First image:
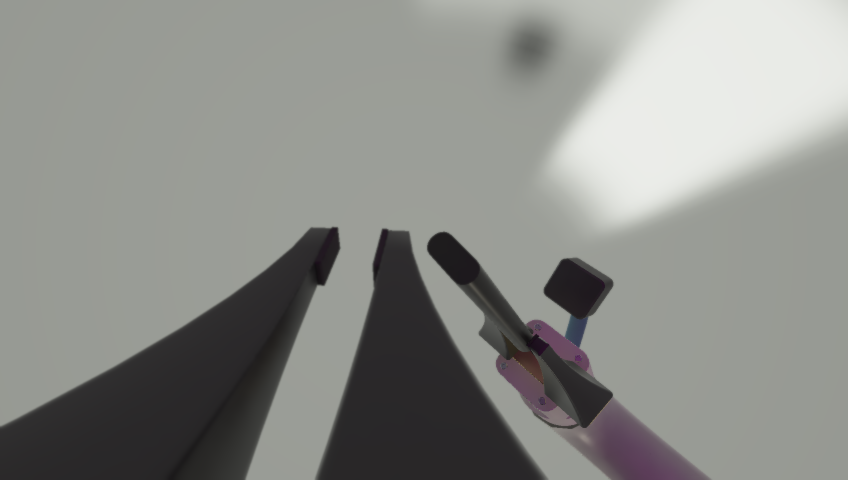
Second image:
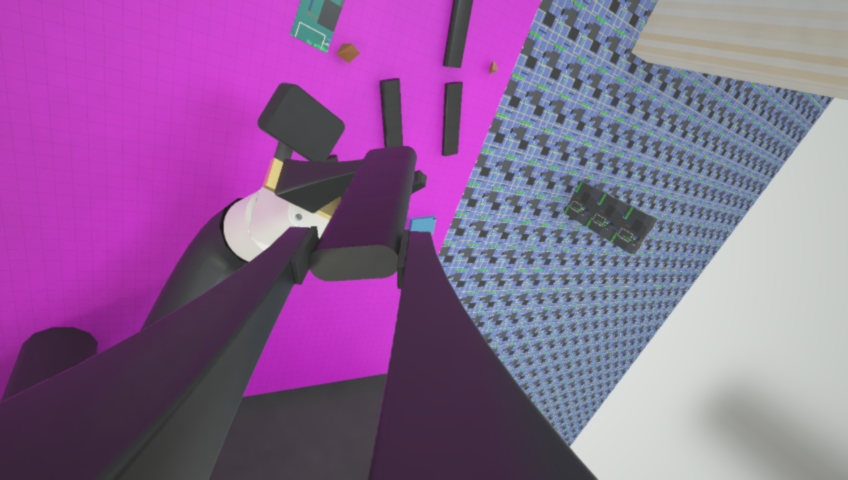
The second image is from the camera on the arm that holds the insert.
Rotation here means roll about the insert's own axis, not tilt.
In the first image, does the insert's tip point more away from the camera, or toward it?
toward

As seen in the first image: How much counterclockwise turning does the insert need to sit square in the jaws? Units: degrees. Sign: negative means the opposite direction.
7

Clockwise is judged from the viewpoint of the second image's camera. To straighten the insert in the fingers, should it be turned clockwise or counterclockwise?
clockwise

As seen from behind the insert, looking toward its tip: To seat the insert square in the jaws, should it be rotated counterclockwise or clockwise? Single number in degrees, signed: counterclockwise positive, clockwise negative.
-7

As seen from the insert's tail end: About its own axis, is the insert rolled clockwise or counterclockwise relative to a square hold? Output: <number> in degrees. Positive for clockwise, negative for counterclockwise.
-7
